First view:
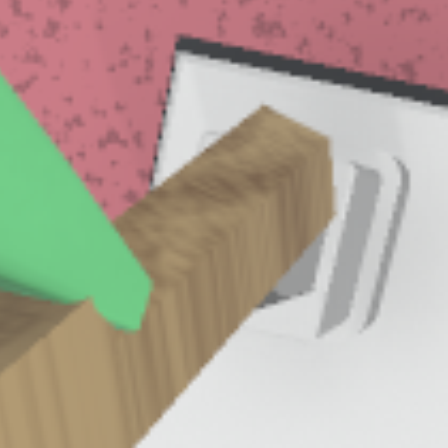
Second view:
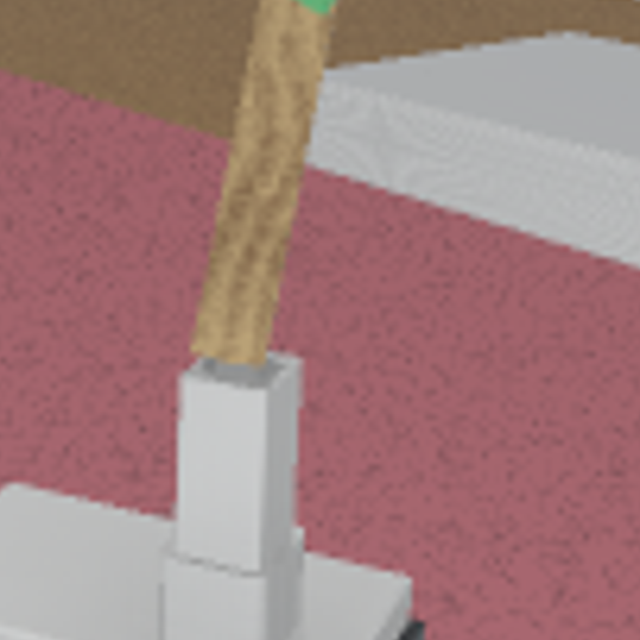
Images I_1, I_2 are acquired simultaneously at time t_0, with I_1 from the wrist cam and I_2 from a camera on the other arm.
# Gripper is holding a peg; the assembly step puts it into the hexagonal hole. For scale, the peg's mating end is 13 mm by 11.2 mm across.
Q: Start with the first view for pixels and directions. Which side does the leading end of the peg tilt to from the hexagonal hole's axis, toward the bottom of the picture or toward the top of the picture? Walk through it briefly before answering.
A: Leading end at (271, 182)
50 mm back along its center line: (64, 376)
If it were straight, that would be at (144, 162)
The difference has a component of 214.8 px toward the bottom of the picture
At about 17.31 px/mm, that's 214.8 / 17.31 = 12.4 mm
Its rear end leans asin(12.4 / 50) = 14° that way, so its leading end points toward the top of the picture
Answer: up

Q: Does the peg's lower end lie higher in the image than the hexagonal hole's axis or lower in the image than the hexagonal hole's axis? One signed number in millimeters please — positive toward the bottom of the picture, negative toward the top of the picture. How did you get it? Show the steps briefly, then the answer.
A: Leading end at (271, 182), hexagonal hole at (258, 239)
Gap along the axis ≈ 3.2 mm
Pushed straight in, it lands at (276, 183)
Its miss has a component of 56.0 px toward the top of the picture
Scale that way ≈ 11.62 px/mm
Offset = 56.0 / 11.62 = 4.8 mm
Answer: -4.8

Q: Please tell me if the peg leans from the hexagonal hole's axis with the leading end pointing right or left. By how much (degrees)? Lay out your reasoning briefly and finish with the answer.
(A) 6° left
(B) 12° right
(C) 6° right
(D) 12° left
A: Leading end at (271, 182)
50 mm back along its center line: (64, 376)
If it were straight, that would be at (144, 162)
The difference has a component of 90.1 px left
At about 16.09 px/mm, that's 90.1 / 16.09 = 5.6 mm
Its rear end leans asin(5.6 / 50) = 6° that way, so its leading end points right
Answer: C

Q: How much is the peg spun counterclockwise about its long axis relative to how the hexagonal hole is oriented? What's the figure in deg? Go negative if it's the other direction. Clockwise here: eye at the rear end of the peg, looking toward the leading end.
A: +16

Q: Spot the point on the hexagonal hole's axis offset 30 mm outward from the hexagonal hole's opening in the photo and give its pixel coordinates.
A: (195, 243)

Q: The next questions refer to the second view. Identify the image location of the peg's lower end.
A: (228, 356)

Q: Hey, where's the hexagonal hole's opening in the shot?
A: (242, 365)

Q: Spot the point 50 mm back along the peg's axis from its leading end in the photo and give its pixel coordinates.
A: (292, 38)

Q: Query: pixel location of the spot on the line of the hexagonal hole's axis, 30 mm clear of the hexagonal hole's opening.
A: (250, 182)

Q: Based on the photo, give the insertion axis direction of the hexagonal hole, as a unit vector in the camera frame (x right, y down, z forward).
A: [-0.03, 0.97, 0.24]

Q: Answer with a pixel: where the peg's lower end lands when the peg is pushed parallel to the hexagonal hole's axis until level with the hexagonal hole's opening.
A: (227, 375)

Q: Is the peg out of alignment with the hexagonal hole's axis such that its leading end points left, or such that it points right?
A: left

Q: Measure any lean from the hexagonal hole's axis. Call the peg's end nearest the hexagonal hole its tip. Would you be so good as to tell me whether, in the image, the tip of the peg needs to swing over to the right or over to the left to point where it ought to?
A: It needs to swing 9° over to the right.
